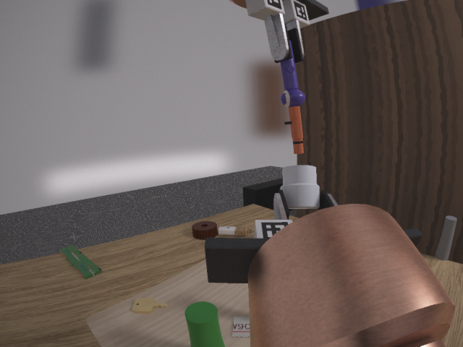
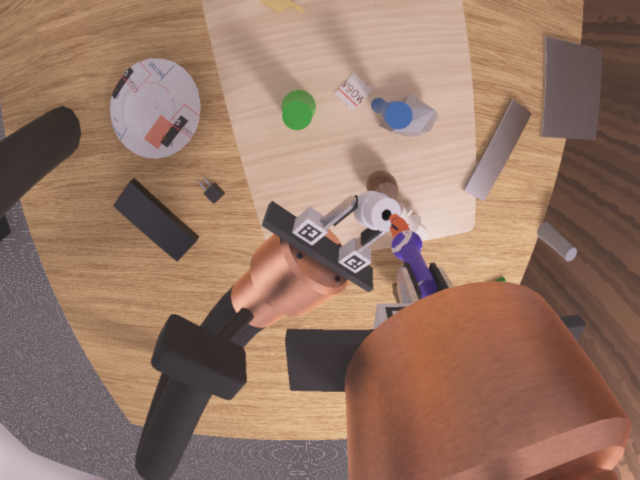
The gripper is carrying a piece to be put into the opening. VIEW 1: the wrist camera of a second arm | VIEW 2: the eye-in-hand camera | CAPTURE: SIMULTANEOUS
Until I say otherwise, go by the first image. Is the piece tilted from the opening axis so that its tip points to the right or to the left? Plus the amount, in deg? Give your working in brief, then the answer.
Tip at (298, 153)
50 mm back along its center line: (288, 72)
If it were straight, that would be at (293, 82)
The difference has a component of 3.4 px to the left
At about 1.55 px/mm, that's 3.4 / 1.55 = 2.2 mm
Its tail end leans asin(2.2 / 50) = 3° that way, so its tip points to the right
=> 3 degrees right
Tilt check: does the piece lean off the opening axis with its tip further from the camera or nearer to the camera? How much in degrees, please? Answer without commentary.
22 degrees further
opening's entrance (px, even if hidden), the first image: (299, 168)
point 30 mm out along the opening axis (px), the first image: (296, 121)
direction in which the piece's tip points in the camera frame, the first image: [0.13, 0.97, 0.19]
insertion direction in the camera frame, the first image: [-0.01, 0.99, -0.16]
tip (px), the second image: (394, 218)
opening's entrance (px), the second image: (386, 215)
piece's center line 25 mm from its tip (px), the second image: (403, 237)
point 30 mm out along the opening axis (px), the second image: (414, 226)
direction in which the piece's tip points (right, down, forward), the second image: [0.01, -0.46, 0.89]
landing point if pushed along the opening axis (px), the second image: (386, 215)
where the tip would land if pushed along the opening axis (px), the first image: (299, 168)
